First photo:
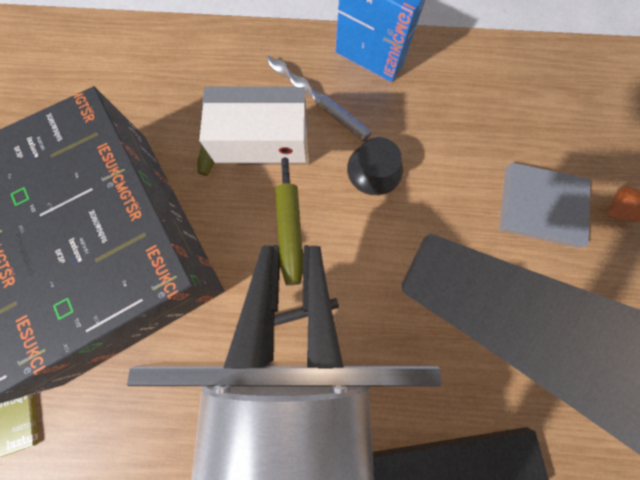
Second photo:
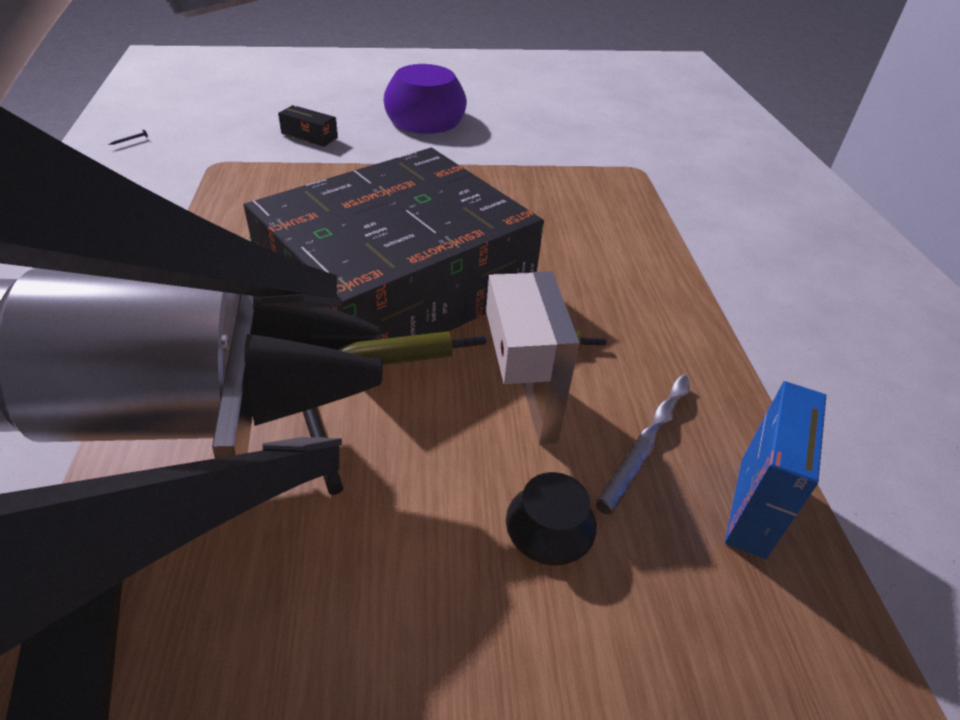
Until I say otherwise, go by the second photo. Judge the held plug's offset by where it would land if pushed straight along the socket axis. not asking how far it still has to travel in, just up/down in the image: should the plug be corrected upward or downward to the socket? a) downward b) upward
a
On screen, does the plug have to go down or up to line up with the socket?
Down
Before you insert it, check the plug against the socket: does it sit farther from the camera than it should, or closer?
Closer
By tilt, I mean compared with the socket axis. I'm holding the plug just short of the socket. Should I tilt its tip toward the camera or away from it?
Toward the camera.
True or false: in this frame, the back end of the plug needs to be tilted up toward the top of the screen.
True
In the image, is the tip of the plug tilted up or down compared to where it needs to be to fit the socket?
up
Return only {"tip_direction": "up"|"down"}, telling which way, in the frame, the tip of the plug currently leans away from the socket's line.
{"tip_direction": "up"}
